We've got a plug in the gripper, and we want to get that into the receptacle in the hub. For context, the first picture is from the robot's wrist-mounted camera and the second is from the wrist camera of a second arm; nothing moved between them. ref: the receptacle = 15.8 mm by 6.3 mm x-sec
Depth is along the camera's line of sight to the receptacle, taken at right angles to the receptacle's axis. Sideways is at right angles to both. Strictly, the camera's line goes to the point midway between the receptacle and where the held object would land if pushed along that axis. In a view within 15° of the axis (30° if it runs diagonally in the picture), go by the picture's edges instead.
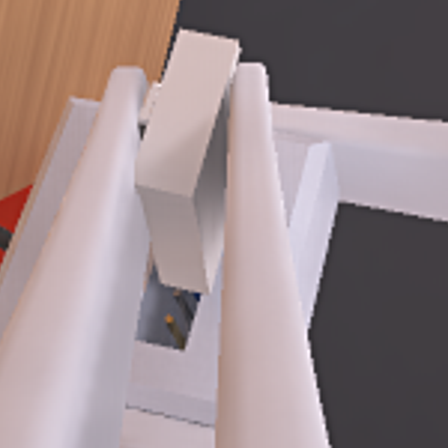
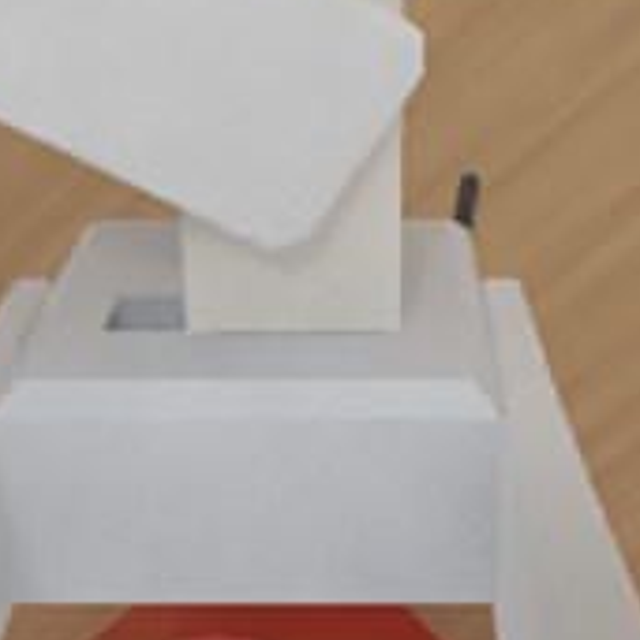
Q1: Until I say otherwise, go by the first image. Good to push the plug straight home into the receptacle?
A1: No. Tilt the plug's back end 5° left and 4° away from the camera, pivoting on its leading end. Shift the plug 5 mm left and 4 mm toward the camera. Then slide it straight in.
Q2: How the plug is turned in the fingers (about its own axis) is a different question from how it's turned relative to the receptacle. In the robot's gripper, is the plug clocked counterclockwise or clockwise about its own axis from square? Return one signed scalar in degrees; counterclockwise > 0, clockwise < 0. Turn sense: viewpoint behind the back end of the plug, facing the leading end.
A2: -16
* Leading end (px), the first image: [204, 225]
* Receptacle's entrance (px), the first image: [178, 274]
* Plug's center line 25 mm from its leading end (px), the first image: [187, 122]
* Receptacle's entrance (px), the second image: [218, 312]
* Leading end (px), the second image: [295, 314]
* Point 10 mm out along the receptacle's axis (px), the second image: [213, 184]
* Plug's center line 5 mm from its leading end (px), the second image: [293, 254]
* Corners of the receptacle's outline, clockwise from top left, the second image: [117, 295], [326, 295], [324, 331], [103, 331]
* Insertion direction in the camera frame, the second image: [0.00, 0.96, 0.29]
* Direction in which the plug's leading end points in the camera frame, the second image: [0.00, 0.92, 0.39]
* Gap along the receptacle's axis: 0 mm
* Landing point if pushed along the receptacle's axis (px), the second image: [295, 320]
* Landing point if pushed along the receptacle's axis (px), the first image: [205, 227]
